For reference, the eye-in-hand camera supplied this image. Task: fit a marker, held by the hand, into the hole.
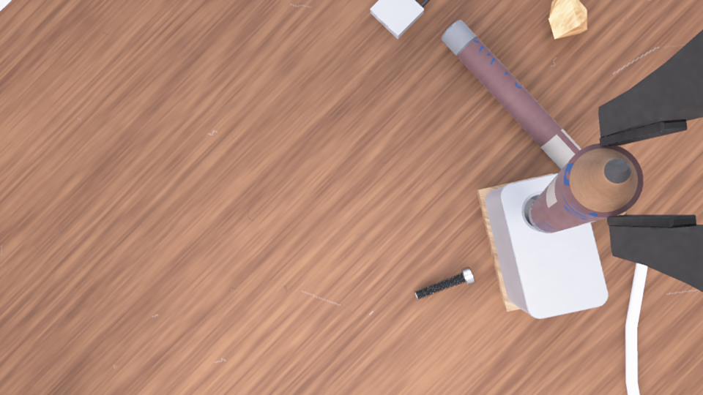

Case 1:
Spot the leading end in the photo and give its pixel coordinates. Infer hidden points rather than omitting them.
(548, 214)
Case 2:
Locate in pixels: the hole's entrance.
(542, 211)
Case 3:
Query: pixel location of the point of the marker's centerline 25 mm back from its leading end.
(554, 210)
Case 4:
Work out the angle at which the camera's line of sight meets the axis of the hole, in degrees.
14
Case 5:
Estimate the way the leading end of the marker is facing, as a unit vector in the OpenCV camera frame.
[0.22, 0.09, 0.97]
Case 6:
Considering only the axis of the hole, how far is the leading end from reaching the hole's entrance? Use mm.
Hard to tell from nearly end-on: probably 12 to 41 mm. A side view would settle it.
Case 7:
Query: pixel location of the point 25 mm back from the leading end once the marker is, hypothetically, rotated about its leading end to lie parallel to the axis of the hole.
(566, 213)
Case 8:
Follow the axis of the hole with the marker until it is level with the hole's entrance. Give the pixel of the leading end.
(527, 216)
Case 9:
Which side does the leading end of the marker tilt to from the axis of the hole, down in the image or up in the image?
Down
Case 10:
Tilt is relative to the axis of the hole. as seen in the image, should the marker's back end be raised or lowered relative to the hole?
it should be lowered.
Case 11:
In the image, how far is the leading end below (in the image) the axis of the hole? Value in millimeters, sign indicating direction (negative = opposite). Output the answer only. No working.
2.3
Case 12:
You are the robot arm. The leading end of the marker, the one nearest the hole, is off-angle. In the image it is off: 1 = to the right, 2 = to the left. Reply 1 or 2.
1
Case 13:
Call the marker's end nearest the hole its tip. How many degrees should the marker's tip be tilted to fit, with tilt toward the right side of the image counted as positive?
-9°
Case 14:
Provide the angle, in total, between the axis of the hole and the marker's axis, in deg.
10
